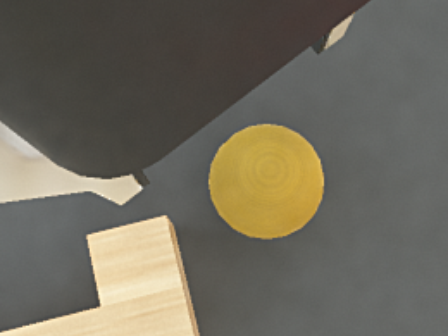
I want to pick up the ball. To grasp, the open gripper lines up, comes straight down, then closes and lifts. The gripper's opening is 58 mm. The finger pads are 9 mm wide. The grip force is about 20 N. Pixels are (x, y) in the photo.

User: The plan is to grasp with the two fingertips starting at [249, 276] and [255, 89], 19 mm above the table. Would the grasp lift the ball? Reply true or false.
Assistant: true
